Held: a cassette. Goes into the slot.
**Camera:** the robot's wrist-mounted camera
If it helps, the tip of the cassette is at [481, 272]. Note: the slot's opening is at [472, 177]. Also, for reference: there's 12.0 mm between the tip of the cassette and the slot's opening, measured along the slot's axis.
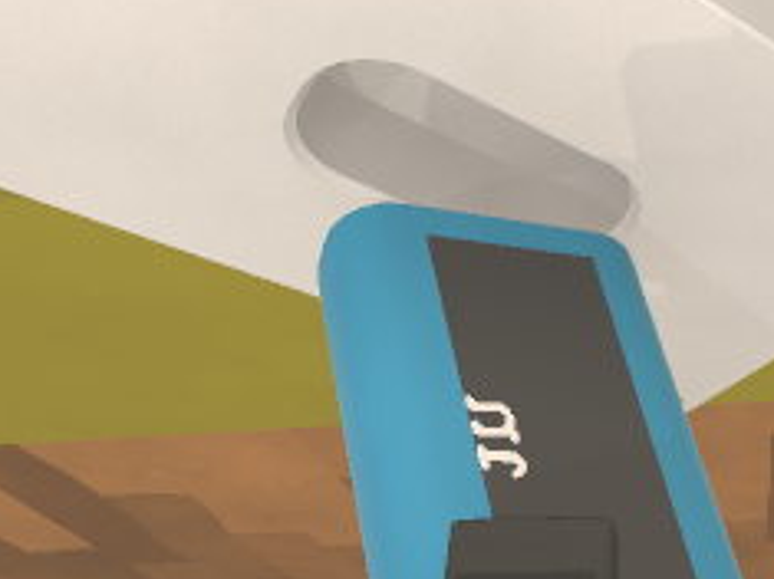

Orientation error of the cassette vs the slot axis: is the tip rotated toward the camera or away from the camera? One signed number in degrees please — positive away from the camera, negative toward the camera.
10
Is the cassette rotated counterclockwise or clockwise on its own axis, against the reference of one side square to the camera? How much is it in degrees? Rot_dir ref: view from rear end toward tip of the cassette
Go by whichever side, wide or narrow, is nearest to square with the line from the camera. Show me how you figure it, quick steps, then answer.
Across its tip, its midline runs from [324, 253] to [619, 289]
Square to the camera, that would run from [329, 307] to [630, 239]
So it's rolled about 27° clockwise
Answer: clockwise, 27°
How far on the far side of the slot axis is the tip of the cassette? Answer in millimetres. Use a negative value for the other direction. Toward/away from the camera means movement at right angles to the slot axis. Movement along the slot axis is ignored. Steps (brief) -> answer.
Tip at [481, 272], slot at [472, 177]
Gap along the axis ≈ 12.0 mm
Pushed straight in, it lands at [484, 193]
Its miss has a component of 14.4 px away from the camera
Scale that way ≈ 5.14 px/mm
Offset = 14.4 / 5.14 = 2.8 mm
Answer: 2.8
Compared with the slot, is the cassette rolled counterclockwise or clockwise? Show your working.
Across its tip, its midline runs from [324, 253] to [619, 289]
Matched to the slot, that would run from [333, 228] to [605, 309]
So it's rolled about 12° counterclockwise
Answer: counterclockwise
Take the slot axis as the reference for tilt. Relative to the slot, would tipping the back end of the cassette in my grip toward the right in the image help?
No
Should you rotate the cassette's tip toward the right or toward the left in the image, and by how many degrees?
Toward the right, 12°
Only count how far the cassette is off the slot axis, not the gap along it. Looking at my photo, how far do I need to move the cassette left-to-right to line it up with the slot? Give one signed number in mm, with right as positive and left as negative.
-1.6 mm
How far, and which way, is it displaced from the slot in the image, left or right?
1.6 mm right
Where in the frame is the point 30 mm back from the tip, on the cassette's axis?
[532, 466]
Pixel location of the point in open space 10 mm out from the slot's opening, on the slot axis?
[469, 244]
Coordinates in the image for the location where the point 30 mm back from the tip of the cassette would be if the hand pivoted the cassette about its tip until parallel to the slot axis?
[474, 491]
